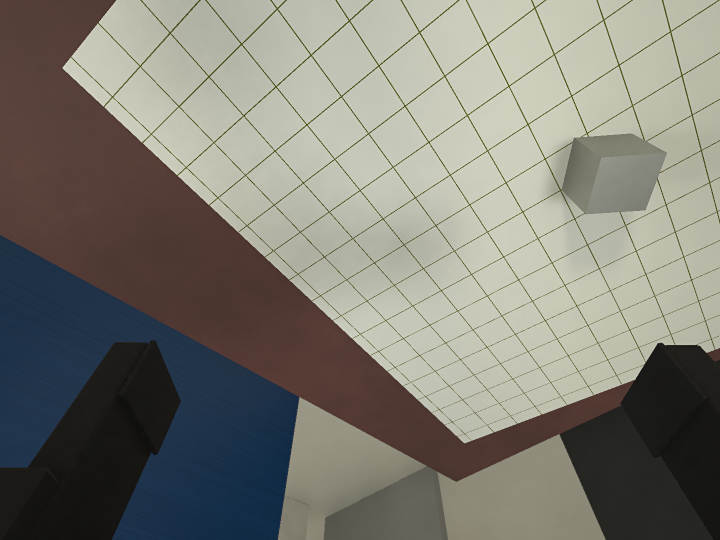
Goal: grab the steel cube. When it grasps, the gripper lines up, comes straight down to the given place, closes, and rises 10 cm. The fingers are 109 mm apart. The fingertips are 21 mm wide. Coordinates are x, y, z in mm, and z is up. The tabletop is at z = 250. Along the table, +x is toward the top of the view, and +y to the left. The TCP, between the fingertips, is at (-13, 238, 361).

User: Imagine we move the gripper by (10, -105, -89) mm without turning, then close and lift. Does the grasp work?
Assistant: Yes.

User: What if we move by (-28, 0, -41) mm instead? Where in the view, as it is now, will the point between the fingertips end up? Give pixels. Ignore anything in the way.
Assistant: (388, 333)

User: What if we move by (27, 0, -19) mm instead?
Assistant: (403, 231)

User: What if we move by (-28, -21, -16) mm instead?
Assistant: (461, 392)

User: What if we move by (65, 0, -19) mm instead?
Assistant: (416, 45)

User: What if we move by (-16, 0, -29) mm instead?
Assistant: (392, 333)

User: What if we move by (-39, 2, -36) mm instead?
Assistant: (381, 366)

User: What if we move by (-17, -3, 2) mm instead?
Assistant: (412, 425)

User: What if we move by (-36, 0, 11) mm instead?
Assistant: (397, 497)
